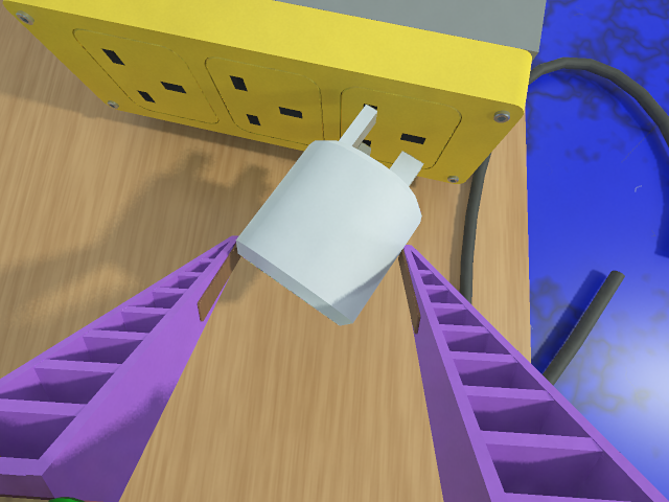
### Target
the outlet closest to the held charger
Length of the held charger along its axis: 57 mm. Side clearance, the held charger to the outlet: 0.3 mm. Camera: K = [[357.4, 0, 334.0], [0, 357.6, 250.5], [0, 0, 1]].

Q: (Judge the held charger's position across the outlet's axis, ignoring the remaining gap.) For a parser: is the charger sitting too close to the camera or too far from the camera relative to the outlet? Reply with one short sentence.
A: It is too close to the camera.

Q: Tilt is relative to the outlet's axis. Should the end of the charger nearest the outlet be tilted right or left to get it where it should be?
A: left

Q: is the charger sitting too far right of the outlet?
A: yes

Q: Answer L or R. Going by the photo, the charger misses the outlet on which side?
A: R

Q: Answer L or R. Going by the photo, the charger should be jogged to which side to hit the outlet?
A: L
